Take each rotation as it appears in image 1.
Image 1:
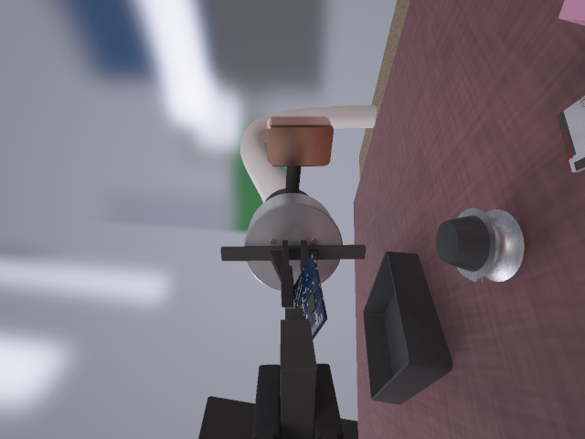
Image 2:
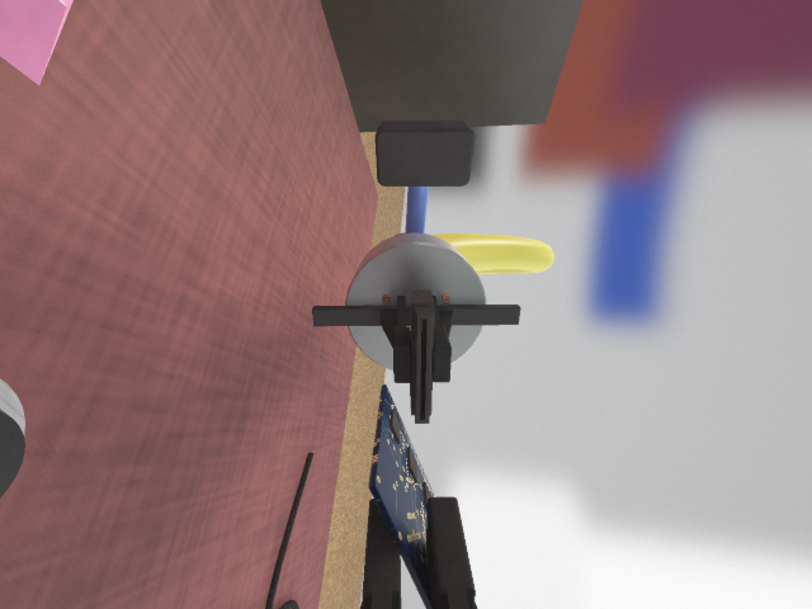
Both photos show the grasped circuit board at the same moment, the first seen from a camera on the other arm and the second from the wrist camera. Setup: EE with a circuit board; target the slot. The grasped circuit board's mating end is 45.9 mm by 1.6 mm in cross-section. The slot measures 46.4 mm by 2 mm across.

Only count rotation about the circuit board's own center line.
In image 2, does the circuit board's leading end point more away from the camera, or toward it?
Away
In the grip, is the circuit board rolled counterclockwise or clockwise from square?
Clockwise
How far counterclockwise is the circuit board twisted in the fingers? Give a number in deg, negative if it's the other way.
-21
